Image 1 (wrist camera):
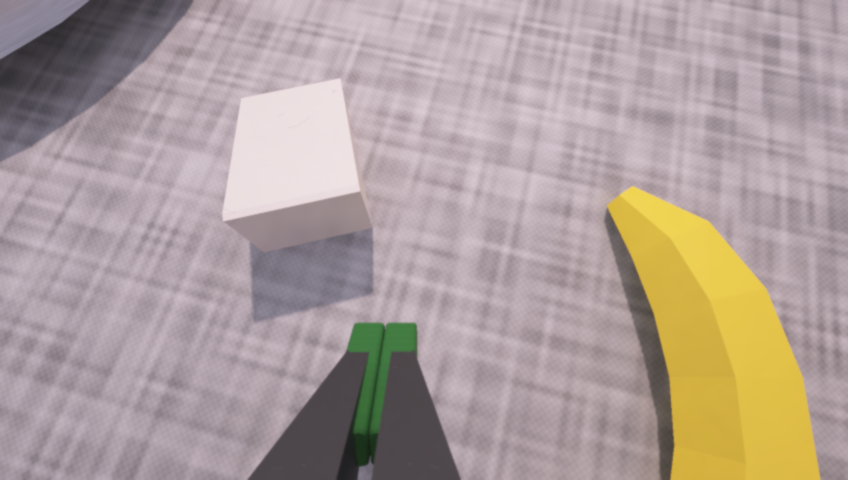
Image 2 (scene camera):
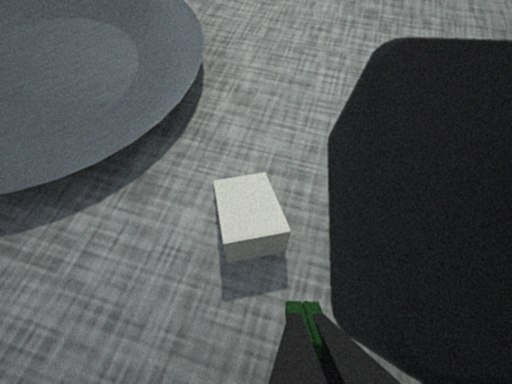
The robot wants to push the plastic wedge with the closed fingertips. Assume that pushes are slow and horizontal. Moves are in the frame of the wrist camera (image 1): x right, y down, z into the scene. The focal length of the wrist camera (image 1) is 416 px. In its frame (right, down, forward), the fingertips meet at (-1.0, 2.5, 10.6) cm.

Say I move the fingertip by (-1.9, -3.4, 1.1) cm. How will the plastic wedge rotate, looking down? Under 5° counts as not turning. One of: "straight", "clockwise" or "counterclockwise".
straight

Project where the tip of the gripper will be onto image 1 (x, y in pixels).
(322, 205)

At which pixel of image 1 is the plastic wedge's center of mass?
(300, 168)
